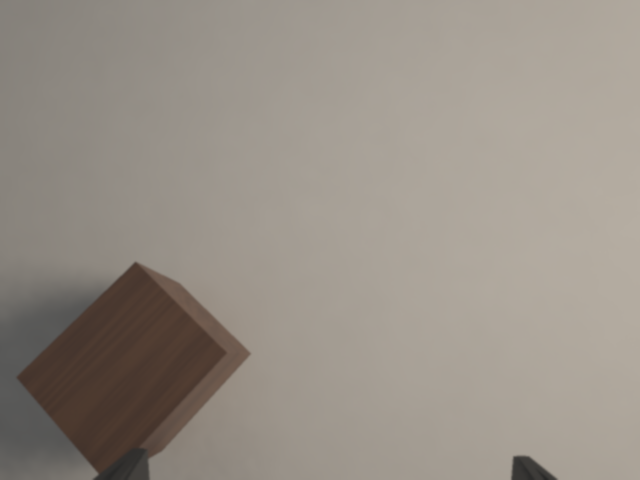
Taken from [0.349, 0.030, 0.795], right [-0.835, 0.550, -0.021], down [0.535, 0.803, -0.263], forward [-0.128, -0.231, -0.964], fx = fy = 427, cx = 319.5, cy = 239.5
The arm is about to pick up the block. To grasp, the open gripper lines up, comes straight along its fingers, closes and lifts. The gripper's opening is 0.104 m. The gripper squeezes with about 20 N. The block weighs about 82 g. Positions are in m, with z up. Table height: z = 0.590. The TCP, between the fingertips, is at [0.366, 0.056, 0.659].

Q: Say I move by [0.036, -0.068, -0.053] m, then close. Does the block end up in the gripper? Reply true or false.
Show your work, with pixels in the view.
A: Open fingertips: [54, 339] and [292, 342]
Their height above the table: 0.017 m
Way in: clear.
The fingers overlap it by 0.038 m from their tips.
Width at the pads: 0.072 m
Once gripped, the pads press on it head-on.
Weight: about 82 g
Center of mass: [149, 363]
The pads can hold that.
Answer: true

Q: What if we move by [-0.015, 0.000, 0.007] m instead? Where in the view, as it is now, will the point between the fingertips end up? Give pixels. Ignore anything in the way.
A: [373, 441]

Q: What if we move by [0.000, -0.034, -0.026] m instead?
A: [276, 363]

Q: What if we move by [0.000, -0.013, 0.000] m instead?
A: [304, 427]
